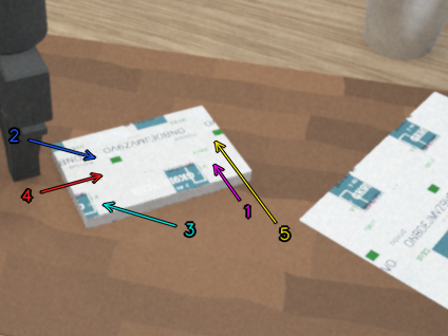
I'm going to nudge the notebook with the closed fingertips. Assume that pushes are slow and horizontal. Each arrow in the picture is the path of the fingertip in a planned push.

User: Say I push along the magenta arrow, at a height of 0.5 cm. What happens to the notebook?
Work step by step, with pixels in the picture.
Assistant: The push goes from [239, 199] to [214, 165].
In the picture, it goes mostly up.
The center of mass is at [148, 162].
The push's line passes right of the center of mass.
Pushing up, right of the center of mass, turns it counterclockwise.
Answer: It slides, and turns counterclockwise by about 15° (seen from above).
